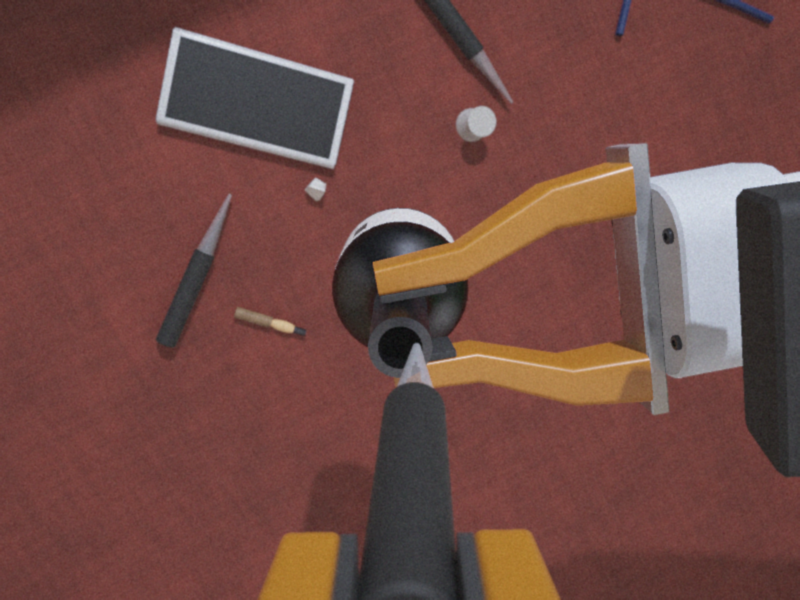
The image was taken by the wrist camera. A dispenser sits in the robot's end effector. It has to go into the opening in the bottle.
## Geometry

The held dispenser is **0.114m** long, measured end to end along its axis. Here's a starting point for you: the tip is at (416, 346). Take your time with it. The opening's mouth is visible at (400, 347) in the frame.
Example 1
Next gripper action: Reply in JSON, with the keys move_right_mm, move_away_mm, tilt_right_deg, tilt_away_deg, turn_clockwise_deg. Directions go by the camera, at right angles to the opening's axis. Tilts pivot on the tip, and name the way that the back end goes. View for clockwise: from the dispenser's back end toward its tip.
{"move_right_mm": -4.9, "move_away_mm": 0.2, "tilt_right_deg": 2, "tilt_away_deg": 0, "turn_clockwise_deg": 0}
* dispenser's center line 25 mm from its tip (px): (415, 378)
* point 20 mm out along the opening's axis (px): (400, 372)
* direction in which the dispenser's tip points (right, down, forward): [0.03, -0.26, 0.96]

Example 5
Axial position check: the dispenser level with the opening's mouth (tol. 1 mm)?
yes
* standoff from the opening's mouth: 0 mm
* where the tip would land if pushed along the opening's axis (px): (416, 346)
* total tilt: 2.0 deg
